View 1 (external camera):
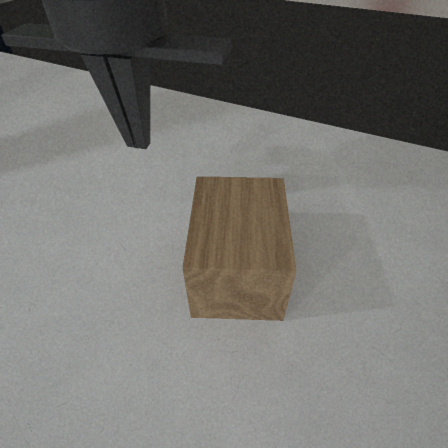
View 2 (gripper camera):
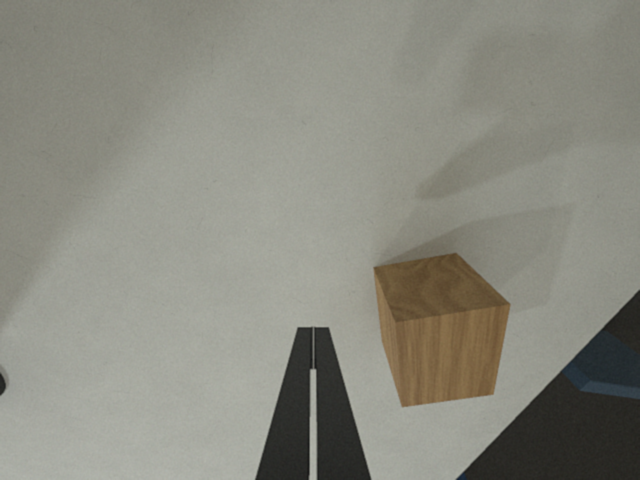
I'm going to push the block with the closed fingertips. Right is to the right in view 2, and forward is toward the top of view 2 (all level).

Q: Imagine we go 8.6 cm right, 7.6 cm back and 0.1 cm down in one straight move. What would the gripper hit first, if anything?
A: Nothing
